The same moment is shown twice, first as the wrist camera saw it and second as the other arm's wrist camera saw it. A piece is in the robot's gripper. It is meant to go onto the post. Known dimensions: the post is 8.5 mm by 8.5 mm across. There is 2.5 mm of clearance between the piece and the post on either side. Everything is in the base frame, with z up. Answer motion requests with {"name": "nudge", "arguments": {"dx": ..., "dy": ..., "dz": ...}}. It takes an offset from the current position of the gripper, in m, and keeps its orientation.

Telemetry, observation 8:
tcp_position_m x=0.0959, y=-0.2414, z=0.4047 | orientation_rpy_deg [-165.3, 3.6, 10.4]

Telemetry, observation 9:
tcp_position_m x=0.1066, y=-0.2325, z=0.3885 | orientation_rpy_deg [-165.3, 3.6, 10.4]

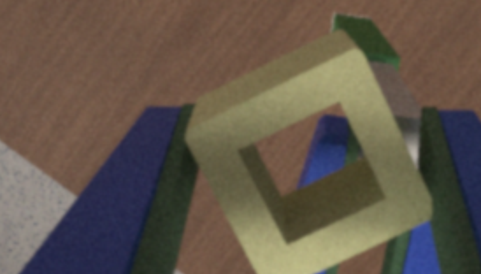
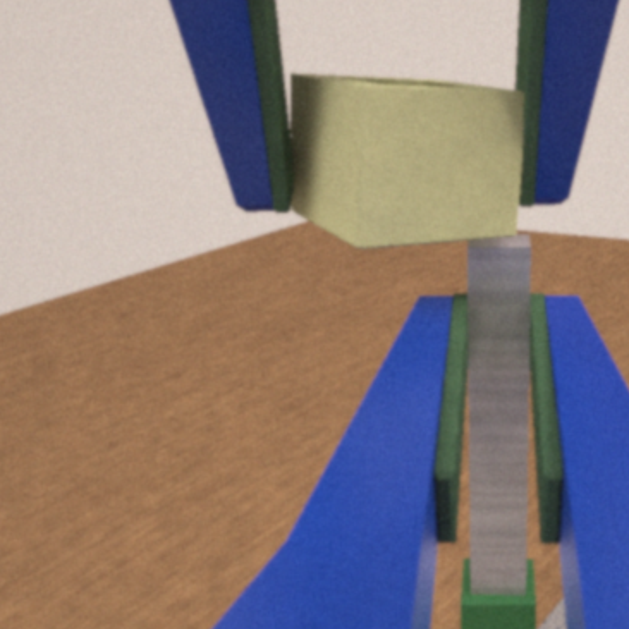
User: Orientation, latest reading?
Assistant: [-165.3, 3.6, 10.4]

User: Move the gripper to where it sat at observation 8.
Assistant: {"name": "nudge", "arguments": {"dx": -0.0107, "dy": -0.0089, "dz": 0.0162}}
